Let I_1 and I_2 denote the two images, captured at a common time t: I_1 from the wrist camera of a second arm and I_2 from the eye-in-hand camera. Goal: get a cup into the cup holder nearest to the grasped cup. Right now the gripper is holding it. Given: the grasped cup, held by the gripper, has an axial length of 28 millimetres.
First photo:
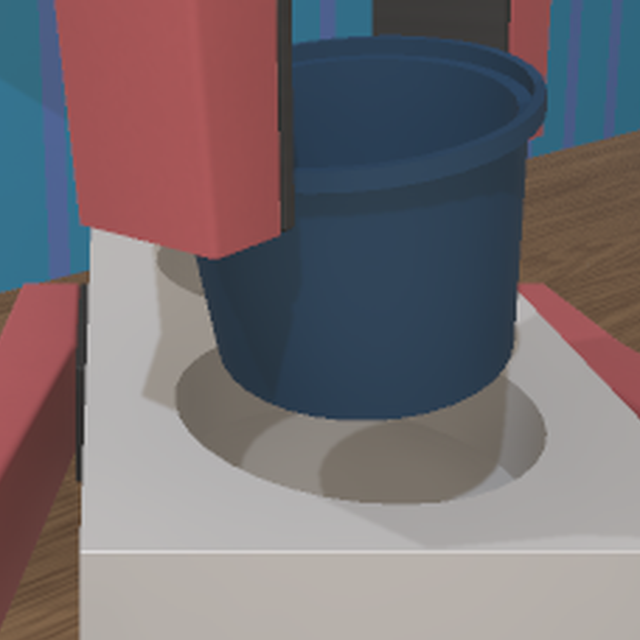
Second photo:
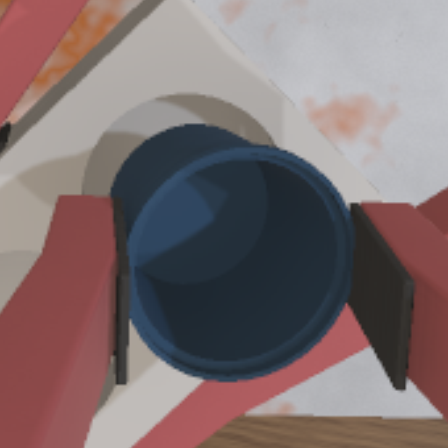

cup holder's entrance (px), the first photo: [354, 402]
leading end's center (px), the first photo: [361, 333]
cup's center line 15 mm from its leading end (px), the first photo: [350, 208]
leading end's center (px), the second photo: [190, 206]
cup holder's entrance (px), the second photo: [185, 195]
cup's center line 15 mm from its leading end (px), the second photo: [216, 236]
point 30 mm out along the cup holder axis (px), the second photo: [204, 251]
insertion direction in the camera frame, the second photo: [0.00, -0.12, 0.99]
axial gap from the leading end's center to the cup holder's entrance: 8.3 mm
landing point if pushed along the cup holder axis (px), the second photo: [185, 192]
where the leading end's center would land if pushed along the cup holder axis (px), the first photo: [357, 404]

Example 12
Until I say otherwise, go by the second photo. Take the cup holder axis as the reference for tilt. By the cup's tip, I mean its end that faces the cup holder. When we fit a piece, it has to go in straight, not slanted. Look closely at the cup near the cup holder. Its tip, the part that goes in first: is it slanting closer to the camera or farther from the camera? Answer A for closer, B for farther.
A

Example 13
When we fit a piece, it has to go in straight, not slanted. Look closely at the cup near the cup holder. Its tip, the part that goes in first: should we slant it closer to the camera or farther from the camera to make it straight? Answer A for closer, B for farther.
B

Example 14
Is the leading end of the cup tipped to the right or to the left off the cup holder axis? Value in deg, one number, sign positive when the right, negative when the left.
-9

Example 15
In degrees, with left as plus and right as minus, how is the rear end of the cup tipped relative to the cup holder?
-9°
